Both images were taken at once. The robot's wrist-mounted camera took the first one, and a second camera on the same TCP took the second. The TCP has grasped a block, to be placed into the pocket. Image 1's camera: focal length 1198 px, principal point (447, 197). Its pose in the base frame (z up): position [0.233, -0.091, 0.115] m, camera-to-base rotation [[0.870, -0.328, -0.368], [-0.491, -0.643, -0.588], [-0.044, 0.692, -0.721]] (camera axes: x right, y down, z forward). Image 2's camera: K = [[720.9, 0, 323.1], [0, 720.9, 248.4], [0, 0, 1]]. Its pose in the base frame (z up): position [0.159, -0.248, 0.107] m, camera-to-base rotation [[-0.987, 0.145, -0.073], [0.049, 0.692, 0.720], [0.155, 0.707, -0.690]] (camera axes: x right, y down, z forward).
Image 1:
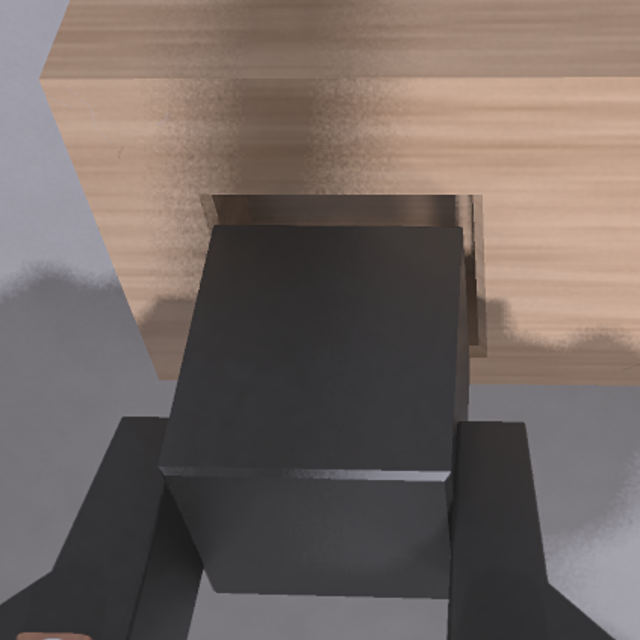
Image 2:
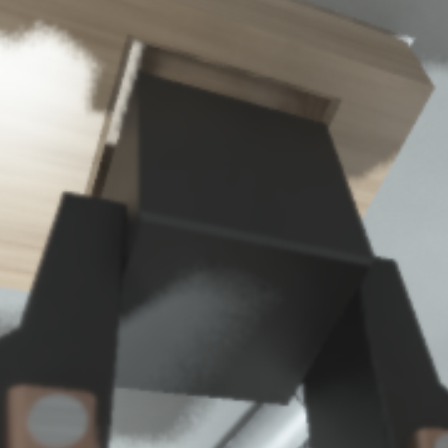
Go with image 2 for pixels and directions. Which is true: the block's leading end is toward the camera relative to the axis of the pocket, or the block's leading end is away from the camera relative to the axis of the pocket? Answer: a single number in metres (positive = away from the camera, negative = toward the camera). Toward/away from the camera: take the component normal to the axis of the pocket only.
+0.0007

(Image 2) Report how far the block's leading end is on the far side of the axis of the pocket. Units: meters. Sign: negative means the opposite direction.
+0.0007

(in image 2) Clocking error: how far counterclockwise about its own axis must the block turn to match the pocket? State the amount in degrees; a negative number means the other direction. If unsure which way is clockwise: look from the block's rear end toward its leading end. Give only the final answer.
0.0
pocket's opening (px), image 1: (353, 282)
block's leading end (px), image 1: (350, 297)
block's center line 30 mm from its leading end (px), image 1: (322, 529)
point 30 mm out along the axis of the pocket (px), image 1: (327, 507)
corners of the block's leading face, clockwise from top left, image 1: (221, 224), (457, 226), (465, 361), (258, 358)
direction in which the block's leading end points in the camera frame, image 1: [0.05, -0.75, 0.67]
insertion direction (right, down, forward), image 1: [0.04, -0.75, 0.67]
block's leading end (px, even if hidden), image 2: (206, 174)
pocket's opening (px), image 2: (207, 159)
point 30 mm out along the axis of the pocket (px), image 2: (223, 296)
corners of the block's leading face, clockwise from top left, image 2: (141, 73), (320, 124), (258, 254), (97, 223)
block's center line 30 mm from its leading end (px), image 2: (224, 318)
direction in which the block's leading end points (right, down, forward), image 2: [-0.19, -0.65, 0.73]
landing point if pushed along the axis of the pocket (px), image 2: (205, 163)
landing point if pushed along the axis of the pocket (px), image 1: (353, 278)

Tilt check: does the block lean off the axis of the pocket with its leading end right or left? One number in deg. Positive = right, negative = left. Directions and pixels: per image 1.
+0.3
